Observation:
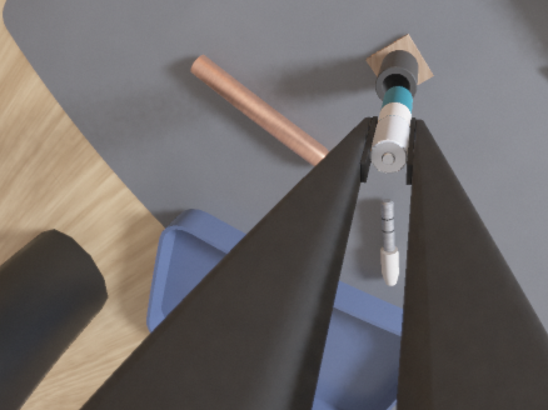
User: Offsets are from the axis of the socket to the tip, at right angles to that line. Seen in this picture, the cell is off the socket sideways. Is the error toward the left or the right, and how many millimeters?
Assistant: Toward the right, 1.7 mm

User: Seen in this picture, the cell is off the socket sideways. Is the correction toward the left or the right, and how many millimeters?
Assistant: Toward the left, 1.7 mm

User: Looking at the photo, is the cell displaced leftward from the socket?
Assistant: No

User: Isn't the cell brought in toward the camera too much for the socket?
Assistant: Yes

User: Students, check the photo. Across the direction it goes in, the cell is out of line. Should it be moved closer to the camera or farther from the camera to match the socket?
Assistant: Farther
